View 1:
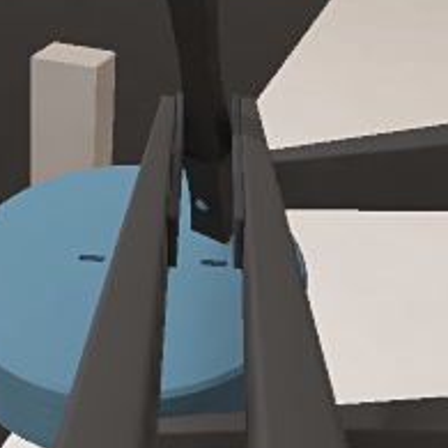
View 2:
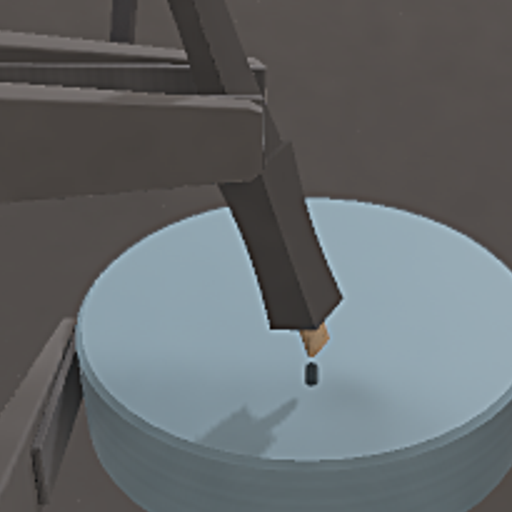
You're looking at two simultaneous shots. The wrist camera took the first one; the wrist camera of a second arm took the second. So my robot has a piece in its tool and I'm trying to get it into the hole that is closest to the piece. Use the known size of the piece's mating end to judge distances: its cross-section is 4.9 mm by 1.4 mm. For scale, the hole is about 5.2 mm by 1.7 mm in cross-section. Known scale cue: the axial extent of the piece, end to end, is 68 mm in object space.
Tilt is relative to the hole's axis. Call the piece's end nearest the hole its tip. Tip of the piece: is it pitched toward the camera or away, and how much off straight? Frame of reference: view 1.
Away, 17°
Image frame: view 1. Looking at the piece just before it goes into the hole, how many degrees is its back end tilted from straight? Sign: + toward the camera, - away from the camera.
+17°
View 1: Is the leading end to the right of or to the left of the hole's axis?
right
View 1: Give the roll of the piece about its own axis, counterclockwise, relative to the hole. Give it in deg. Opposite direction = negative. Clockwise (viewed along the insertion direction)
-29
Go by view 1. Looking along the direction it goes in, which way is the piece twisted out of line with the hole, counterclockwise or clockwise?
It's twisted 29° clockwise out of line.
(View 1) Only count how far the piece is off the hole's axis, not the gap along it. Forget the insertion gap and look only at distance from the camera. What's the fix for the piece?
Move it toward the camera.
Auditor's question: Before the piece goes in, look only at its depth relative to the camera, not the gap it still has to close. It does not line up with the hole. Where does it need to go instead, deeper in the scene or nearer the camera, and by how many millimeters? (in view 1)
Nearer the camera, 1 mm
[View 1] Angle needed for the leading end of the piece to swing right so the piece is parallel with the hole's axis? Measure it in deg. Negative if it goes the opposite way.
-5
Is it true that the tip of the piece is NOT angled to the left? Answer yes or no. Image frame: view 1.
yes
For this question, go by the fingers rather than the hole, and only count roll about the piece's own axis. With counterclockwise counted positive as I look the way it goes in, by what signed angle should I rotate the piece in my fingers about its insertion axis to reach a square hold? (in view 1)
28°
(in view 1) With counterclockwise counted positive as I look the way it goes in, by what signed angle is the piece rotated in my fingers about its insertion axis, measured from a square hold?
-28°
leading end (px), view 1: (219, 238)
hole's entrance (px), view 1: (214, 263)
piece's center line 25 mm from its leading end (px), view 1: (210, 156)
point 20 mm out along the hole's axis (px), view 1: (218, 177)
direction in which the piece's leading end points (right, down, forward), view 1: [0.08, 0.69, 0.72]
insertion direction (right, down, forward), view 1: [-0.03, 0.87, 0.49]
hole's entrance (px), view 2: (311, 374)
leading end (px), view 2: (319, 347)
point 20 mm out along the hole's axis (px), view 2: (312, 248)
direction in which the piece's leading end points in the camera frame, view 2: [0.30, 0.84, 0.46]
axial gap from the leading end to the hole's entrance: 5 mm
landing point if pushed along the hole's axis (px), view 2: (318, 377)
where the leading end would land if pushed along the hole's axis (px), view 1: (218, 260)
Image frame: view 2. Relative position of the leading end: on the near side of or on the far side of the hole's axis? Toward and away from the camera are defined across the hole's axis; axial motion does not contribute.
near side
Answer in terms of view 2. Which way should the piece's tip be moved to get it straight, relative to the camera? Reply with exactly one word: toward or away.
away
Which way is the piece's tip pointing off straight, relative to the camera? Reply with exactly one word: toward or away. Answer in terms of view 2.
toward
